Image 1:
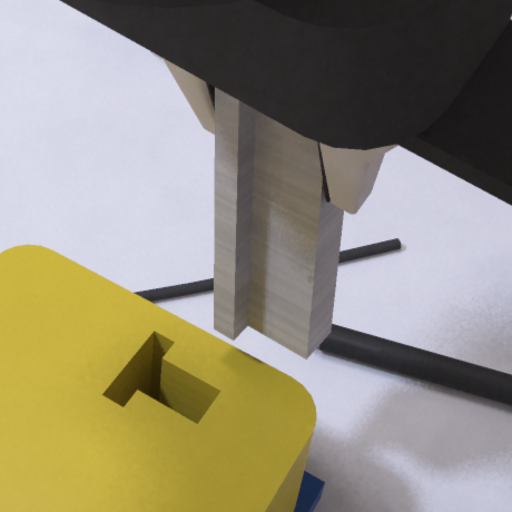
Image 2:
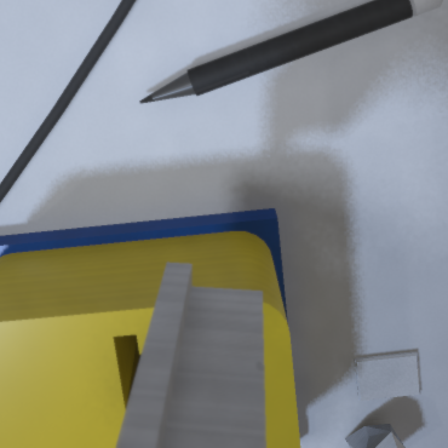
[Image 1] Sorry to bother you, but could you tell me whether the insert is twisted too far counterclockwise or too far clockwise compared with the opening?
Clockwise

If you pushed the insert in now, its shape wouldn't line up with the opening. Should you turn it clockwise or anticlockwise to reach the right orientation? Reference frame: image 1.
Turn it anticlockwise.

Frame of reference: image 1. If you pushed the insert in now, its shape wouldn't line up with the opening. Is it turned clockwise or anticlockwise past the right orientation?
It's turned clockwise past it.

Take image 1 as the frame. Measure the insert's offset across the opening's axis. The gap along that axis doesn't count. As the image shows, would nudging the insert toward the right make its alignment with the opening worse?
Yes

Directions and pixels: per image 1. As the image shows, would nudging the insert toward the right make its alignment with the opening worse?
Yes

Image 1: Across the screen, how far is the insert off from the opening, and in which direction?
23.3 mm to the right

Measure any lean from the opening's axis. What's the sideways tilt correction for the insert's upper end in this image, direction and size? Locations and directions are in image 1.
Right, 5°

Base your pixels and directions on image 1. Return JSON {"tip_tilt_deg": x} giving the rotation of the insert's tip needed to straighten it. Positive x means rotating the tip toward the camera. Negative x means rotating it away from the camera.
{"tip_tilt_deg": -2}

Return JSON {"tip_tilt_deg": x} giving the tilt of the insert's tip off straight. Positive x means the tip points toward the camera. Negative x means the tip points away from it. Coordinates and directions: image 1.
{"tip_tilt_deg": 2}

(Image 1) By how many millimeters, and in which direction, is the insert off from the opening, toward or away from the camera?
14.6 mm away from the camera

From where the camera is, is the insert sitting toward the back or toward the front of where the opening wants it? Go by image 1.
back
